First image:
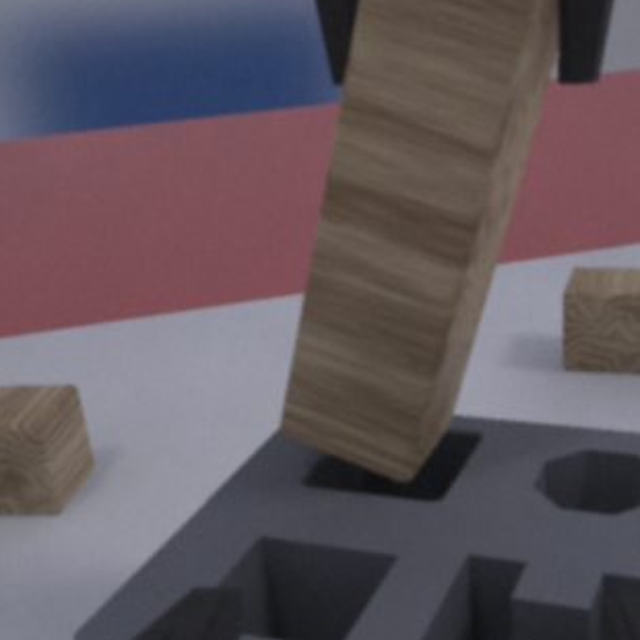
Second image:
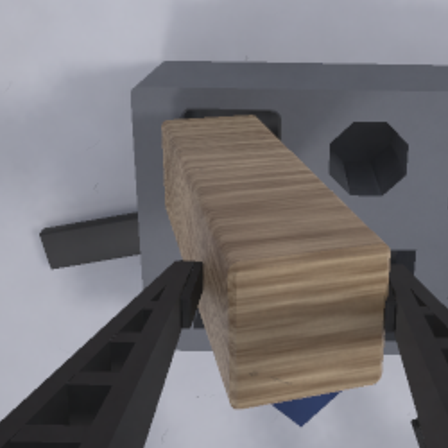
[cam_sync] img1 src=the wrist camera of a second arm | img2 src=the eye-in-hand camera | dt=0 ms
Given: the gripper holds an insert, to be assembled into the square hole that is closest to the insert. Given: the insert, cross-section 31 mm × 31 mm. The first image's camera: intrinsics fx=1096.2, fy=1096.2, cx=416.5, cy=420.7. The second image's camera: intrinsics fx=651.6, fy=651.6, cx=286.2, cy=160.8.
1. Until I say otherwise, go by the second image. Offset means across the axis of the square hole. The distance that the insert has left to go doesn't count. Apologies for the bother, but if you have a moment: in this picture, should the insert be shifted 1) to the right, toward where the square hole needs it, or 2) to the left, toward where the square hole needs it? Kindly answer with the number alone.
1

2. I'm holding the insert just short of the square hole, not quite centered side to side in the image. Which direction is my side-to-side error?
Leftward.

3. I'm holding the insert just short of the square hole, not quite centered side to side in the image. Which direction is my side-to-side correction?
Rightward.

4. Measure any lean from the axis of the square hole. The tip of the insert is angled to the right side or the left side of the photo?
It is angled to the left side.

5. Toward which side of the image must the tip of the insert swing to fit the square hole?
Right

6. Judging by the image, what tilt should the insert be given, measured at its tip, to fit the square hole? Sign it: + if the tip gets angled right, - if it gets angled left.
16°
